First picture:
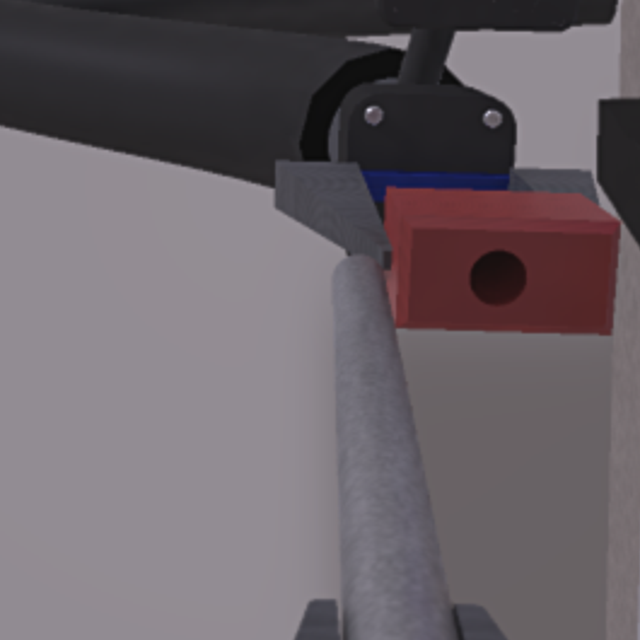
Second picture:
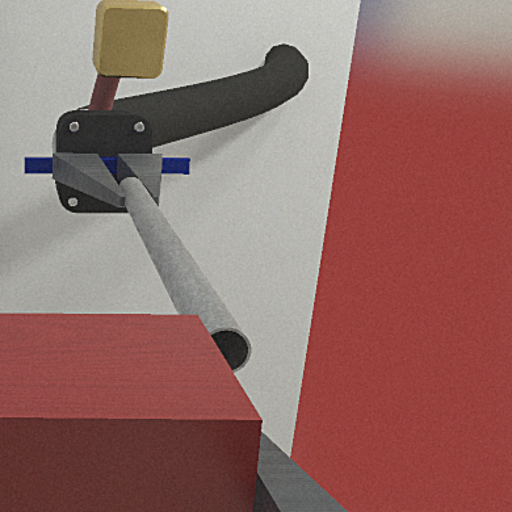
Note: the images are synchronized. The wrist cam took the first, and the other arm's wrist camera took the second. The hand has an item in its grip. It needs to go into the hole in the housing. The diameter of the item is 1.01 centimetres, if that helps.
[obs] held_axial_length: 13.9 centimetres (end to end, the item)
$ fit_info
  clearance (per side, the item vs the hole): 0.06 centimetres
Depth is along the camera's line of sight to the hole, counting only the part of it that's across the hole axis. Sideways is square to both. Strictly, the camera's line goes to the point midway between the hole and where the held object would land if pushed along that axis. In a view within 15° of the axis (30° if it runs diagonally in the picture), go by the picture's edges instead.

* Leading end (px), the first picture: [358, 280]
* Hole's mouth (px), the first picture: [498, 278]
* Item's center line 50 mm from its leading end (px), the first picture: [368, 368]
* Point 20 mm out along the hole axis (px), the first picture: [518, 305]
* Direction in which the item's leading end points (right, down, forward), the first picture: [0.04, -0.18, 0.98]
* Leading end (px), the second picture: [225, 351]
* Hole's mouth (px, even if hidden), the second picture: [87, 365]
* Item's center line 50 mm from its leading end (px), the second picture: [174, 263]
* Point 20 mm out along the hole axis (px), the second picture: [78, 318]
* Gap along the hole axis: 0.6 cm
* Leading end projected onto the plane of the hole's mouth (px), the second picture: [234, 366]
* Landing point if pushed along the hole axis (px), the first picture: [356, 273]
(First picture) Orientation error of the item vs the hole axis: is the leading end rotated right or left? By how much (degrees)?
Right, 2°
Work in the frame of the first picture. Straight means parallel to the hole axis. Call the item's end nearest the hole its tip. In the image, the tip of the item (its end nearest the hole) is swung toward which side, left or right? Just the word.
right
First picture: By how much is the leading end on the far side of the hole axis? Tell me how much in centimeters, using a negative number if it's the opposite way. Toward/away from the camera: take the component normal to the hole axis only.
-1.4
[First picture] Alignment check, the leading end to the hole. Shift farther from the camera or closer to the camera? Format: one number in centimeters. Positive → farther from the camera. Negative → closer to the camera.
+1.4
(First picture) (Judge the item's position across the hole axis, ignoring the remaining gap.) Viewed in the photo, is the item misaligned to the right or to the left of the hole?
Left
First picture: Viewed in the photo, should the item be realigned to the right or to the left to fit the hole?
Right
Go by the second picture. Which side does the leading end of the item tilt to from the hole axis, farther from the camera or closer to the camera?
Closer
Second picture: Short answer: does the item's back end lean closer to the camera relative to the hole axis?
No
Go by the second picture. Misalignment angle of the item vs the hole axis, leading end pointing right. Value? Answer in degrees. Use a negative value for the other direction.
-1
